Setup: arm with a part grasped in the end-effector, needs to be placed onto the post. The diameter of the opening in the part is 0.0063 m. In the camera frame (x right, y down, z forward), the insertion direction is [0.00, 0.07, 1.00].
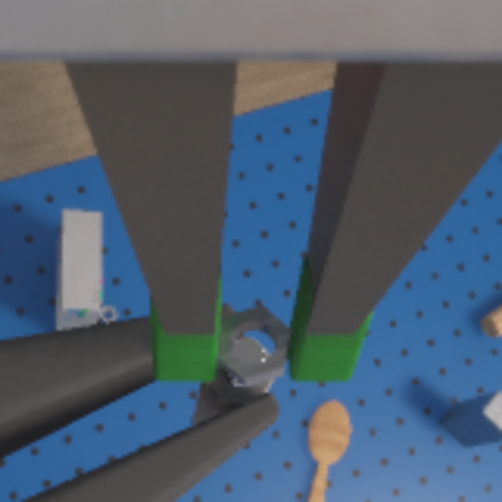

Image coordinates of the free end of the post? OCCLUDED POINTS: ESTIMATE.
(247, 355)
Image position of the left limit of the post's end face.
(228, 355)
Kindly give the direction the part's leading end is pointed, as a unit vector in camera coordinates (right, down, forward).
[0.11, 0.17, 0.98]
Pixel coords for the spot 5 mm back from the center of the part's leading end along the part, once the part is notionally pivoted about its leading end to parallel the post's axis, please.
(257, 345)
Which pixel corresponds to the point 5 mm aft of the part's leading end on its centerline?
(253, 342)
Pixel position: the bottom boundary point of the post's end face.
(247, 373)
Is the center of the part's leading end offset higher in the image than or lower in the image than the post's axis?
Lower
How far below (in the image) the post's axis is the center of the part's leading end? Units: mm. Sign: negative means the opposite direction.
1
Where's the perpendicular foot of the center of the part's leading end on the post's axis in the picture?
(253, 343)
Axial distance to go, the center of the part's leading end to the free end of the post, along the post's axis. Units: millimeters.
Unclear when looking along the axis: roughly 0 to 14 mm. A side view would help.
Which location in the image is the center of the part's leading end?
(253, 351)
